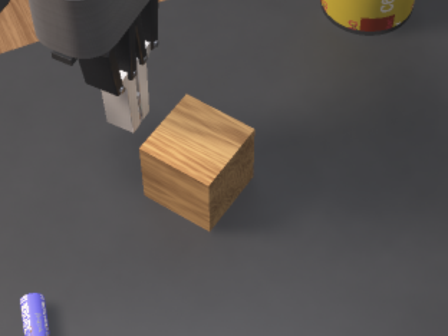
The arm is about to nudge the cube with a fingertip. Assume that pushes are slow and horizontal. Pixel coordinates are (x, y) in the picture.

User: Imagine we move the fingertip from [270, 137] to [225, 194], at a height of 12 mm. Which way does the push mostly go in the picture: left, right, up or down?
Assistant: down

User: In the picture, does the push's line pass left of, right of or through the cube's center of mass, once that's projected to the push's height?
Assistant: Right of it

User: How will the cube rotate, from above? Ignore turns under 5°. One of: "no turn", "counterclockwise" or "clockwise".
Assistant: clockwise
